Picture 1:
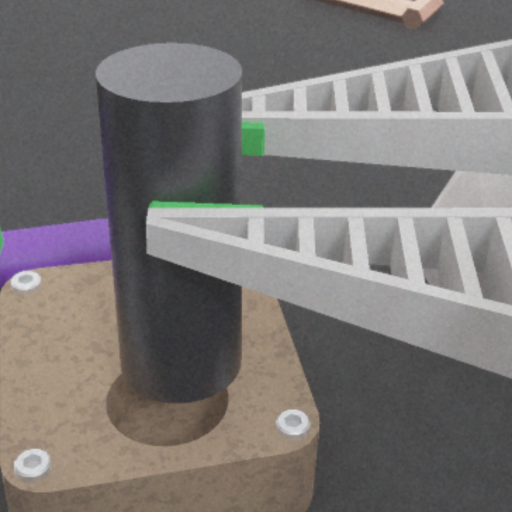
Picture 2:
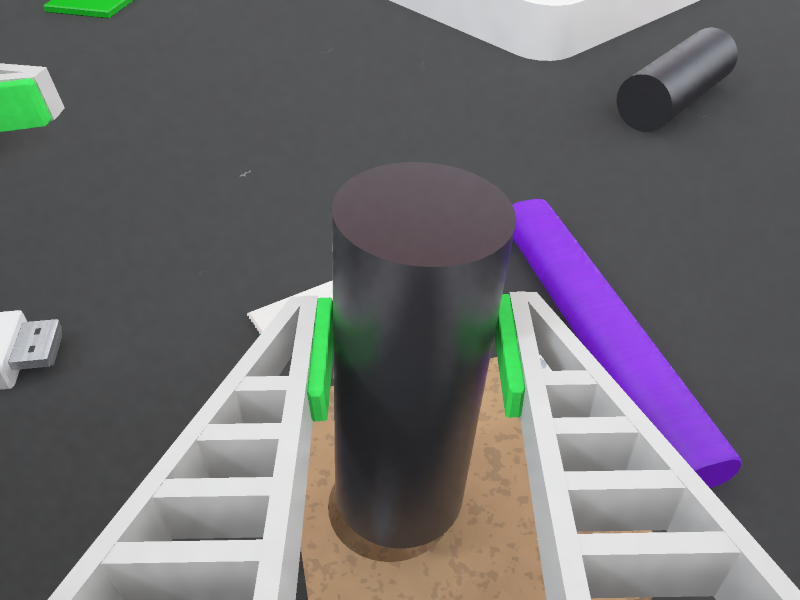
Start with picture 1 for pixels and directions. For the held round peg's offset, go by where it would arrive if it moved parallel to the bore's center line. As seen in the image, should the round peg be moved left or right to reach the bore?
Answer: Left

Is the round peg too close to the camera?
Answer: No.

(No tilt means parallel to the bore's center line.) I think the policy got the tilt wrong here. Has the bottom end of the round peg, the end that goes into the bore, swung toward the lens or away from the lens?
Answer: toward

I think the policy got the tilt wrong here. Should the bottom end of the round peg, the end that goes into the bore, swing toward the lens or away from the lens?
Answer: away
